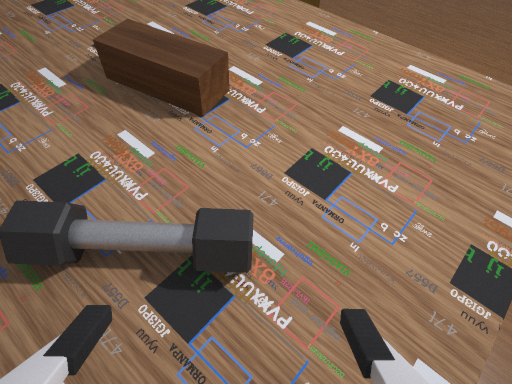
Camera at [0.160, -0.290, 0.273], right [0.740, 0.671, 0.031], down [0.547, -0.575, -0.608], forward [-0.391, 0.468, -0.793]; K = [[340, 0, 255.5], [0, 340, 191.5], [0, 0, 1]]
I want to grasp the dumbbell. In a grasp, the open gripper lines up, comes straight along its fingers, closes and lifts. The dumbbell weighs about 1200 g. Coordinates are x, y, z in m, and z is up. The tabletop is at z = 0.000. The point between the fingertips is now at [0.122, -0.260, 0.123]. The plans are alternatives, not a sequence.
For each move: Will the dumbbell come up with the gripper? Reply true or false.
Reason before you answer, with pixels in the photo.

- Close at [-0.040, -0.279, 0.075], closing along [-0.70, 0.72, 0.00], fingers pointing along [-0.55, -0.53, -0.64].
Open fingertips: [69, 148] and [21, 263]
Their height above the table: 0.075 m
Way in: clear.
Between the pads: nothing. They close 0.037 m short of it.
Answer: false

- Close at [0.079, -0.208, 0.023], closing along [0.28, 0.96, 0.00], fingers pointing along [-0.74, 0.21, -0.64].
Open fingertips: [181, 300] and [290, 240]
Their height above the table: 0.023 m
Way in: clear.
The fingers overlap it by 0.007 m from their tips.
They meet a corner or a slope.
That's too steep for friction to hold.
Answer: false
